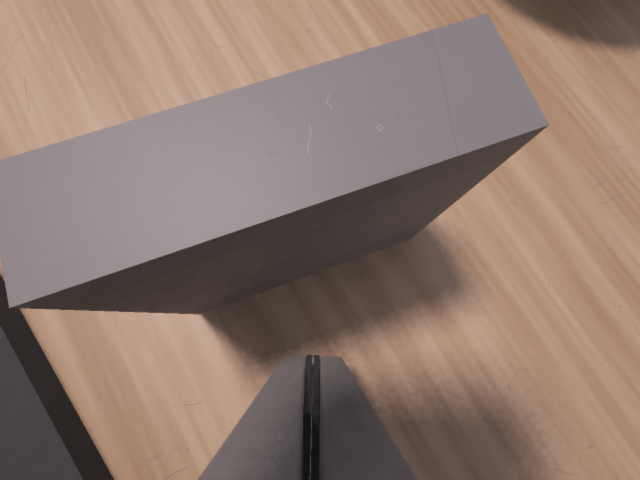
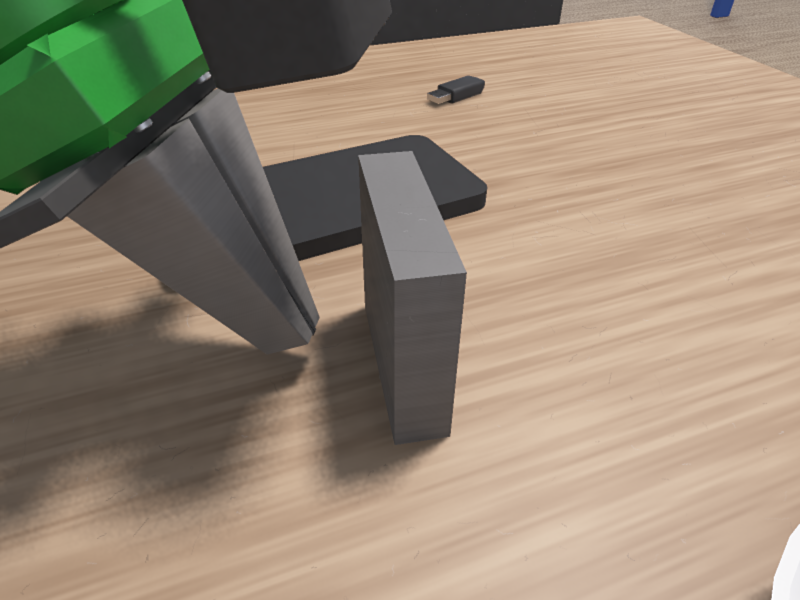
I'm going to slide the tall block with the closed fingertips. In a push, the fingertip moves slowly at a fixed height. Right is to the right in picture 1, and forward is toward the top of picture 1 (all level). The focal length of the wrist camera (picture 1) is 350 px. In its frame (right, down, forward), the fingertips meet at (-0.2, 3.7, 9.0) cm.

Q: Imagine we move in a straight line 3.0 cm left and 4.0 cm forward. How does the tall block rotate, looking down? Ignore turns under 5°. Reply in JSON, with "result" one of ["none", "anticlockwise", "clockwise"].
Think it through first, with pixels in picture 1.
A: The push goes from (312, 384) to (206, 233).
In picture 1, it goes mostly up.
The center of mass is at (291, 218). Projected to the push's height, it's at (296, 239).
The push's line passes left of the center of mass.
Pushing up, left of the center of mass, turns it clockwise.
Answer: {"result": "clockwise"}

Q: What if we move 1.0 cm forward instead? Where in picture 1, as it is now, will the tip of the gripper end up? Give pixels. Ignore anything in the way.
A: (313, 342)

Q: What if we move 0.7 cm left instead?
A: (284, 384)

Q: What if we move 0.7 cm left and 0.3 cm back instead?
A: (284, 398)

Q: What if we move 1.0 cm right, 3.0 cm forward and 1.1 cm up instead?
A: (354, 264)
